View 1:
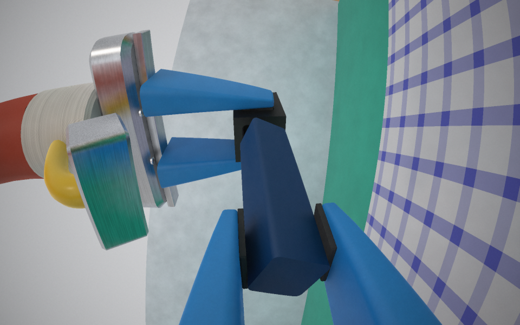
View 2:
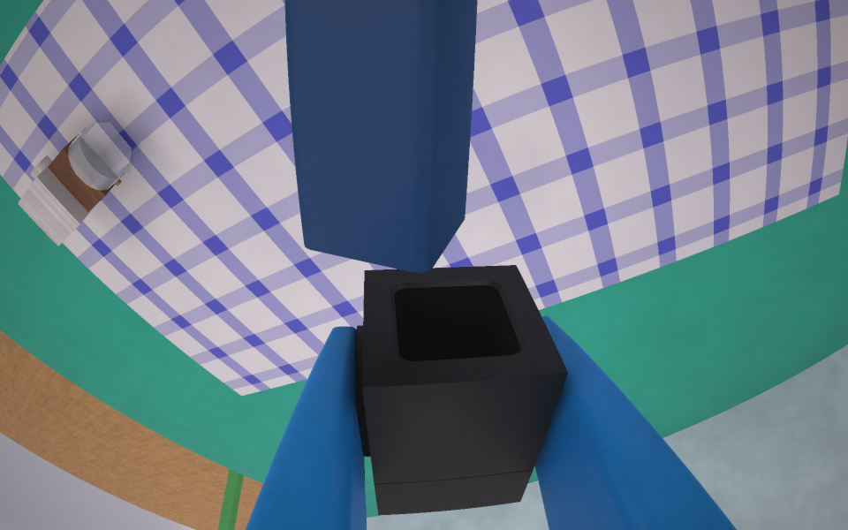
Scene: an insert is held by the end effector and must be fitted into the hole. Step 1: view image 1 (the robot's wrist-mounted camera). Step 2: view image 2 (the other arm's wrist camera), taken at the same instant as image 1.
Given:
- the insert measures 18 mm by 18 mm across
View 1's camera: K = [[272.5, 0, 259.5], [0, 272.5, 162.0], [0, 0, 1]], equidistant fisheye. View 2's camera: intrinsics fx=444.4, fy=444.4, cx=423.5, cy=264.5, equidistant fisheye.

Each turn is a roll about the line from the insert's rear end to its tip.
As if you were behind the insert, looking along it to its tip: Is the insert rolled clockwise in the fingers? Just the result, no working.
yes

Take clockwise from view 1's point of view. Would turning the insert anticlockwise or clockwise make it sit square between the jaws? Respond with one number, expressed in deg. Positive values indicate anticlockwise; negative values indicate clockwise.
26

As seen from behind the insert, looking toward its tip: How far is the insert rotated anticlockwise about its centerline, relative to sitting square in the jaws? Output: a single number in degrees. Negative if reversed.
-26

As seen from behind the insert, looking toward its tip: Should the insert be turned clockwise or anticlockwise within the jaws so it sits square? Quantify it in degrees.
anticlockwise, 26°
